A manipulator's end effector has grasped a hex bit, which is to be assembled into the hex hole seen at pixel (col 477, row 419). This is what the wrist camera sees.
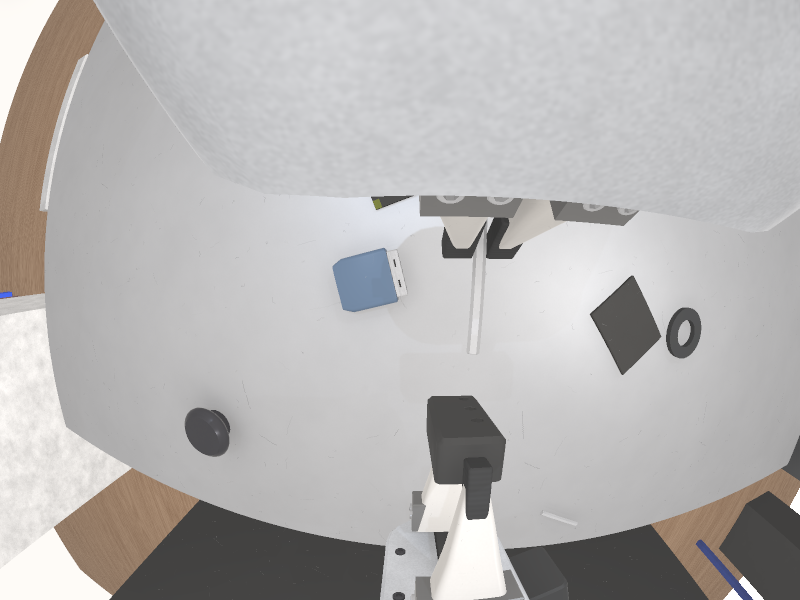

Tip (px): (472, 353)
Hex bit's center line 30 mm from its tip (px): (479, 260)
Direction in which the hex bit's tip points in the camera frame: [-0.06, 1.00, 0.04]
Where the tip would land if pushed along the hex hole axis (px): (468, 425)
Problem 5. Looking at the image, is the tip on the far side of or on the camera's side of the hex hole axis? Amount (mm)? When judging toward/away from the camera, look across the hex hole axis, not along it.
Camera's side, 6.1 mm
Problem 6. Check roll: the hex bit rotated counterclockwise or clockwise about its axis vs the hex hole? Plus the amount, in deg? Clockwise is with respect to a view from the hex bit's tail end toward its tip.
Unclear from this view: somewhere between 11.0° clockwise and 26.0° counterclockwise. I'd look again from closer, or from another side.
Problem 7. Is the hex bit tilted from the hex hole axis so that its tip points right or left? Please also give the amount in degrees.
Left, 3.3°
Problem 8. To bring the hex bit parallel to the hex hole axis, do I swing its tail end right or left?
Left
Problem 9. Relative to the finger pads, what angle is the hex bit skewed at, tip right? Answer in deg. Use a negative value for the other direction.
-4.4
